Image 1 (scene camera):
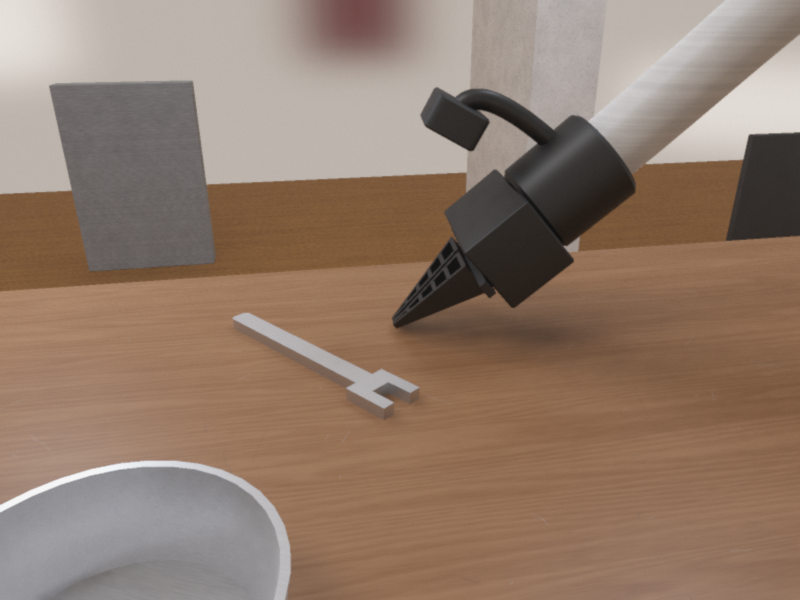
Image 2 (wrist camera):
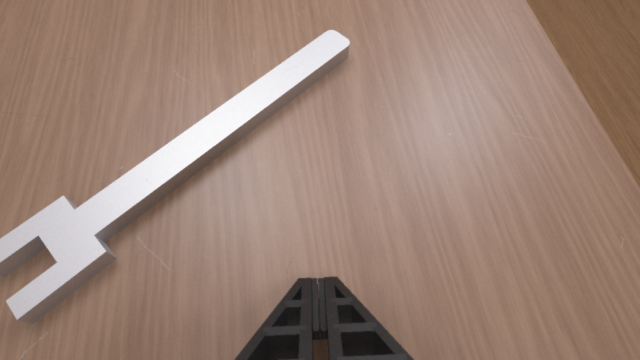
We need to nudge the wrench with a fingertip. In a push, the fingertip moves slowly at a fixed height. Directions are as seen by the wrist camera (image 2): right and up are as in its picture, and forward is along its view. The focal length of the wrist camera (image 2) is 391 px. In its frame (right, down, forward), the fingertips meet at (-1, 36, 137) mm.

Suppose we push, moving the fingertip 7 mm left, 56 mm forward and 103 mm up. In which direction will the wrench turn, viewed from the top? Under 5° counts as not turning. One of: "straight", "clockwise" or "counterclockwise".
counterclockwise

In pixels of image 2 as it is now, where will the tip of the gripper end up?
(304, 44)

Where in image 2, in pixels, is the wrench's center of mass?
(187, 155)
